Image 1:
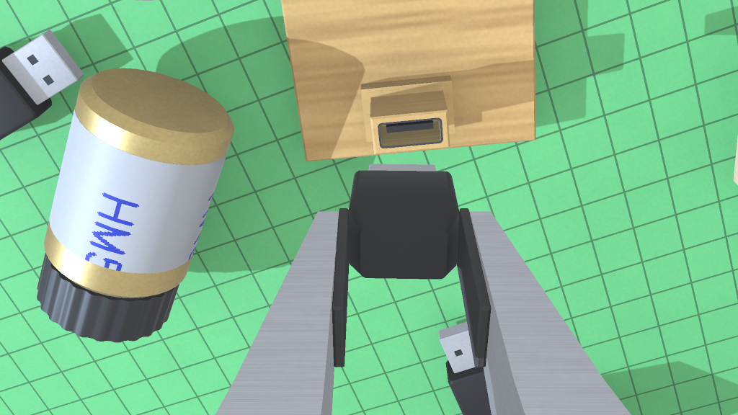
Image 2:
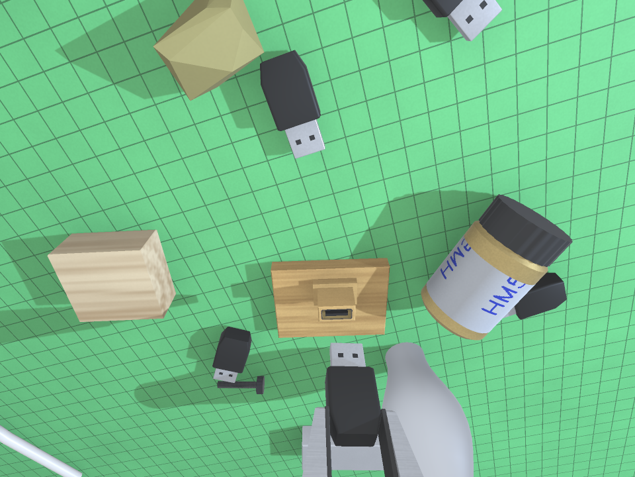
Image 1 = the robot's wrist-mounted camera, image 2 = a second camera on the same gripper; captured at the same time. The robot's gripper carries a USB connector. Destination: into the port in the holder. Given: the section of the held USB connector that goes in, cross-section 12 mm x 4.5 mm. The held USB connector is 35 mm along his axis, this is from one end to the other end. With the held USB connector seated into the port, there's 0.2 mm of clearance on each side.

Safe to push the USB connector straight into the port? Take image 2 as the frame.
No. Swing the USB connector's back end 5.5° closer to the camera, pivoting on its tip. Turn it 6.1° counterclockwise, as seen from its back end. Shift the USB connector 2 mm left and 1 mm farther from the camera. Then guide it straight in.

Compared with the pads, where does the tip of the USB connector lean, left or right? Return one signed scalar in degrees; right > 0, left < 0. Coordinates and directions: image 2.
-1.8

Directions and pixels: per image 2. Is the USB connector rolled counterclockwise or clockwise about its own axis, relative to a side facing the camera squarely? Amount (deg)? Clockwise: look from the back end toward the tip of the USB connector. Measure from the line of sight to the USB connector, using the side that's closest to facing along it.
10.8° clockwise
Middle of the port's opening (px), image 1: [410, 133]
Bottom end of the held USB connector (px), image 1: [402, 175]
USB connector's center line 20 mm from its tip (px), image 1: [402, 216]
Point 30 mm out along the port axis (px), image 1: [416, 197]
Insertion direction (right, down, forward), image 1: [0.01, -0.45, 0.90]
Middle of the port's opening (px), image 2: [336, 314]
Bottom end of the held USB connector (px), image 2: [345, 346]
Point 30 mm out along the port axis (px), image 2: [341, 372]
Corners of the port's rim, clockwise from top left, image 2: [322, 310], [351, 309], [351, 318], [322, 319]
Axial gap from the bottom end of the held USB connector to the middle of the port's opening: 19 mm
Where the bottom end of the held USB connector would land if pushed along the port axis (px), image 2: [342, 312]
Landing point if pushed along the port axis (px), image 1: [399, 137]

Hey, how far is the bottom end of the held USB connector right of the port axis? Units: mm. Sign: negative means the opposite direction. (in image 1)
-2

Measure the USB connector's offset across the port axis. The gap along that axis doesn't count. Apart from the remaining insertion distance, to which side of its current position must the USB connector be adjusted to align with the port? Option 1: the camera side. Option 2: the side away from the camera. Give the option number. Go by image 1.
1

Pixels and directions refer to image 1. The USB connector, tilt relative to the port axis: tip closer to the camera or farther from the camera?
Farther

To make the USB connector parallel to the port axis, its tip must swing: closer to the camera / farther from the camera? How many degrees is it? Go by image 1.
5.5° closer
